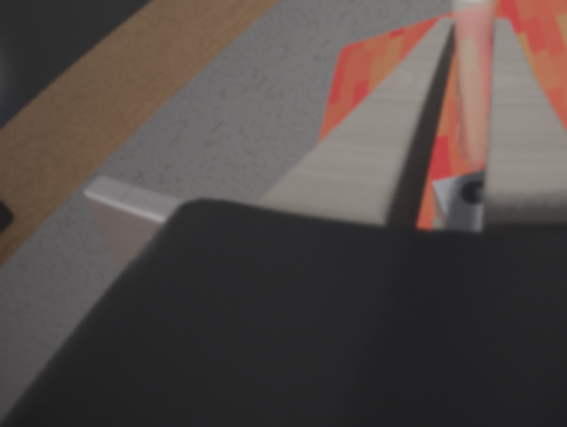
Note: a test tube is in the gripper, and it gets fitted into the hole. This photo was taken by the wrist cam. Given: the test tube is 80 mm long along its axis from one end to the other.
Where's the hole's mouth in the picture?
(476, 192)
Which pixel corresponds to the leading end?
(475, 169)
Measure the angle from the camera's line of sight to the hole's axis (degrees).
39.5
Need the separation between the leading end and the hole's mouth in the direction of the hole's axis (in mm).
27.3
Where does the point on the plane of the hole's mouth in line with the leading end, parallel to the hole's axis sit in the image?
(476, 210)
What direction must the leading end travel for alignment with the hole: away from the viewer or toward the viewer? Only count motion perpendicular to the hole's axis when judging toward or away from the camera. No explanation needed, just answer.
away
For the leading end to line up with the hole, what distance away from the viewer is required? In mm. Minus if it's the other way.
10.6
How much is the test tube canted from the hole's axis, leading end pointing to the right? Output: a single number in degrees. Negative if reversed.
0.0
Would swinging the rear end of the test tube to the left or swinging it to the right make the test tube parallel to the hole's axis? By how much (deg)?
0.0°
